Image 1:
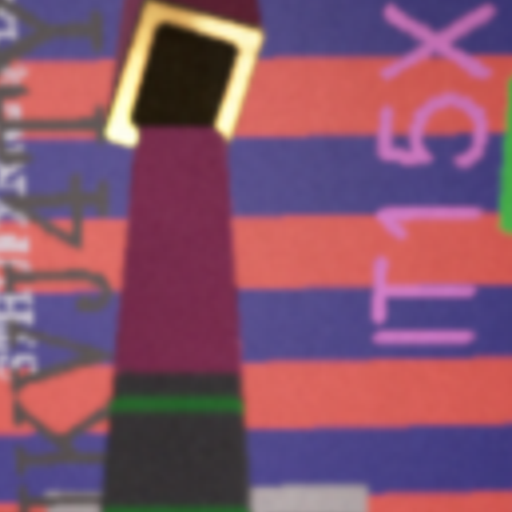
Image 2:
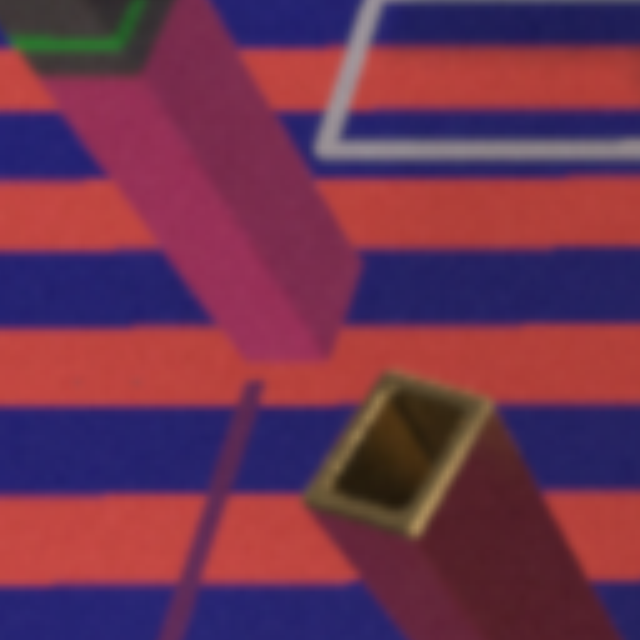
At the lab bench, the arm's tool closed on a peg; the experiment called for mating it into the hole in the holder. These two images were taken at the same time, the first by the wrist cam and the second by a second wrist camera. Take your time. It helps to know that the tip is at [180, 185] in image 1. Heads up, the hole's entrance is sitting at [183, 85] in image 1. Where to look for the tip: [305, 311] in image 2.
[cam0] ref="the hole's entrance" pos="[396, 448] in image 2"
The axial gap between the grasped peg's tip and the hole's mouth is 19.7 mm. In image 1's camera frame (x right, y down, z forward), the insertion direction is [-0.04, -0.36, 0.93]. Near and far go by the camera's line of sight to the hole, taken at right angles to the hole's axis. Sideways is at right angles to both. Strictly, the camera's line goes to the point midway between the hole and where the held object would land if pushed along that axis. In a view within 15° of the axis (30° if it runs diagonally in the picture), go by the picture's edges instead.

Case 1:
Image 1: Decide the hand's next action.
Roll the peg 16 degrees clockwise, as seen from its rear end. Then guide it straight in.

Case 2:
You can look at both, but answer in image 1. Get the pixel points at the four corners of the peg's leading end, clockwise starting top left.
[134, 125], [226, 126], [224, 243], [134, 242]

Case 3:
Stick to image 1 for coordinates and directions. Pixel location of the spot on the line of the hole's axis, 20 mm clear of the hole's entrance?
[182, 187]

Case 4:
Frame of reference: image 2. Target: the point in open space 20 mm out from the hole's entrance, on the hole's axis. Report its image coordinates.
[306, 310]

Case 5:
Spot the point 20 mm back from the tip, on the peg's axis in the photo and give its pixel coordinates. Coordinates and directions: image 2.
[189, 134]

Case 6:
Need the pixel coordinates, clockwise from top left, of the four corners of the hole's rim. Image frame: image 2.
[389, 386], [466, 408], [404, 513], [324, 489]

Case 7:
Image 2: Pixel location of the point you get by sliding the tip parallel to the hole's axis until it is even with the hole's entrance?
[394, 447]

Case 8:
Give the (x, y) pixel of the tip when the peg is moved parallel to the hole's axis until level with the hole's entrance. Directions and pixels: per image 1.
[181, 85]
